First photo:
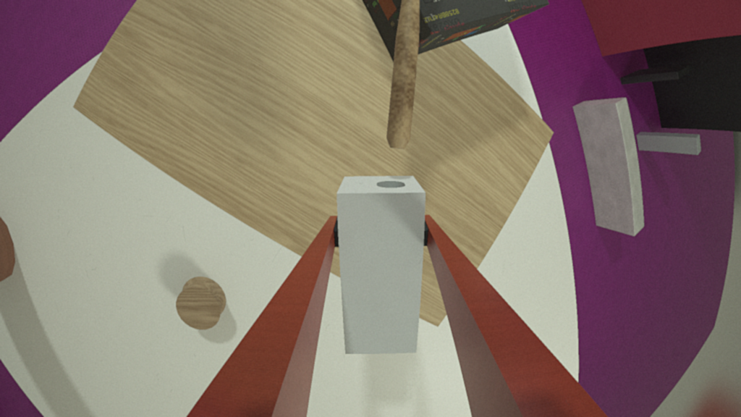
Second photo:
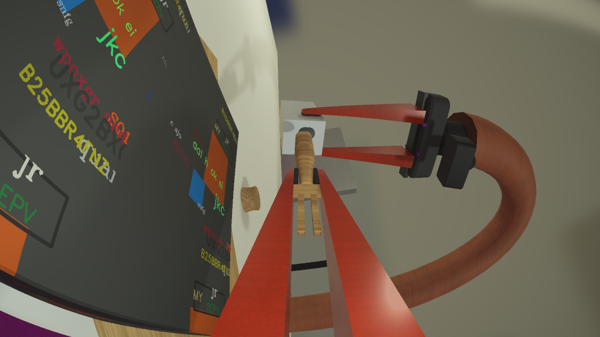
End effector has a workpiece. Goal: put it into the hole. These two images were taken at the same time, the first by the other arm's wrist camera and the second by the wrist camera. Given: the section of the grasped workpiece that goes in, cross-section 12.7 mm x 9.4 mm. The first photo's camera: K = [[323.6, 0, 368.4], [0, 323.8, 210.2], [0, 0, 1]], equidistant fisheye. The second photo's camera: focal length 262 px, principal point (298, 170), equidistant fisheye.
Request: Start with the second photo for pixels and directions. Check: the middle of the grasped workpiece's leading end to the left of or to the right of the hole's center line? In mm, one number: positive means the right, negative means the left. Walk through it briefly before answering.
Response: Leading end at (303, 135), hole at (306, 133)
Gap along the axis ≈ 14.2 mm
Pushed straight in, it lands at (301, 130)
Its miss has a component of 3.6 px to the left
Scale that way ≈ 1.16 px/mm
Offset = 3.6 / 1.16 = 3.1 mm
So: -3.1
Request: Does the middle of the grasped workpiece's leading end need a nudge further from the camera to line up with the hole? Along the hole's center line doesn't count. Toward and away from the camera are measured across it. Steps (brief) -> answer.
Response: The second photo: leading end at (303, 135), hole at (306, 133)
The first photo: leading end at (397, 148), hole at (390, 184)
Let g be the gap along the axis, d the offset away from the second photo's camera, and s the offset to the right in the second photo
s ≈ -3.1 mm
In the second photo it looks 0.9 mm out along the axis: 0.37 g + 0.93 d + 0.02 s = 0.9
In the first photo it looks 14.8 mm out along the axis: 0.98 g - 0.09 d - 0.17 s = 14.8
Solving: g = 14.1 mm, d = -4.6 mm
So: yes
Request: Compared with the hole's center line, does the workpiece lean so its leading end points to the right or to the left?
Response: right
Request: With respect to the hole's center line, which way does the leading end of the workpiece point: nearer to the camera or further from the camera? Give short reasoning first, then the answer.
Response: If it were straight, the workpiece would be seen about 22° from end-on
It's seen about 14° from end-on
Its rear end leans 22 - 14 = 8° nearer to the camera, so its leading end points further from the camera
So: further
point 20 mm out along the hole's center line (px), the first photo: (390, 135)
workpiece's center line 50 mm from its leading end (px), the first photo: (407, 35)
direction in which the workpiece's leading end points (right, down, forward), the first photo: [-0.10, 0.98, 0.16]
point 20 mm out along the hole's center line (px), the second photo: (309, 142)
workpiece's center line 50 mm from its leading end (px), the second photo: (304, 155)
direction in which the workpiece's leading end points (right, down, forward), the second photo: [0.00, -0.37, 0.93]
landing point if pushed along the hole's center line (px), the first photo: (397, 182)
